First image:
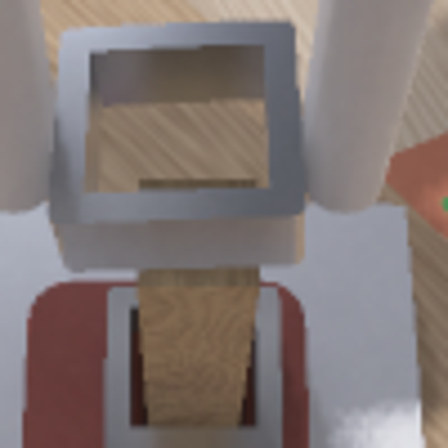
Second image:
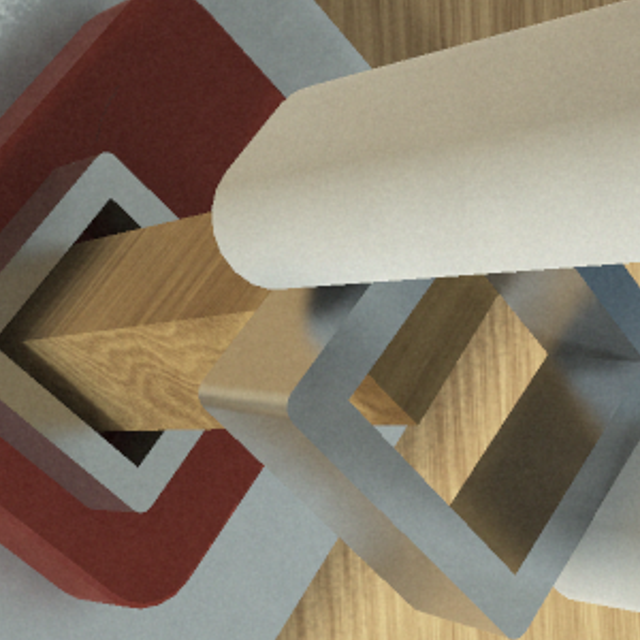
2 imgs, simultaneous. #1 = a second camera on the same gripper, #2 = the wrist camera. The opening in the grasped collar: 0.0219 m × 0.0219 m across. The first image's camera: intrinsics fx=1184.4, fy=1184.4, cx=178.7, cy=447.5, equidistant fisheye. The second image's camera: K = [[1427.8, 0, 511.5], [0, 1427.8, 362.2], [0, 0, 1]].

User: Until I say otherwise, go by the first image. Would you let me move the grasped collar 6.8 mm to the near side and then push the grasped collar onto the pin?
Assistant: No. Tilt the grasped collar's rear end 4° right and 5° to the near side, pivoting on its leading end. Then make that move, and slide it straight on.
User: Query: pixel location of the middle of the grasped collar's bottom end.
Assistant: x=183, y=169
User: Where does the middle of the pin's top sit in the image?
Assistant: x=198, y=231
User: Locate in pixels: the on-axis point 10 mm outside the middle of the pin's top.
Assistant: x=199, y=195
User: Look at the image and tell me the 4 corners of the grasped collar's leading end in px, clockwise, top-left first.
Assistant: x=74, y=85, x=293, y=76, x=304, y=266, x=63, y=274
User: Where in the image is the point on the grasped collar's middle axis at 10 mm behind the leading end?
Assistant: x=177, y=124
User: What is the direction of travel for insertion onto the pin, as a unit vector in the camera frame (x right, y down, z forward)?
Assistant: [0.00, 0.28, 0.96]
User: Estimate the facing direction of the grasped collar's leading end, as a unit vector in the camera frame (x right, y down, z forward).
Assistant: [0.07, 0.35, 0.93]
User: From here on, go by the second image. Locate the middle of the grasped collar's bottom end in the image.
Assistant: x=414, y=369
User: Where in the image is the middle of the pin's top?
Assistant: x=406, y=297
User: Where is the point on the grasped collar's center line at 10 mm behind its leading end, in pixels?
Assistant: x=494, y=377
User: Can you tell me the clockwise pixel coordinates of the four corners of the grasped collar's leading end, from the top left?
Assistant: x=407, y=111, x=592, y=349, x=421, y=617, x=188, y=395
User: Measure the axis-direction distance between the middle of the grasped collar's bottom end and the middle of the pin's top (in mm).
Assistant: 4.5
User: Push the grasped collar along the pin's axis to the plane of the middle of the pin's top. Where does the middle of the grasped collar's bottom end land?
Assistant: x=381, y=371
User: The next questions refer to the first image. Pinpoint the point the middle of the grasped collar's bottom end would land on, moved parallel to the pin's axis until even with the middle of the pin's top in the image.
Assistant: x=183, y=186
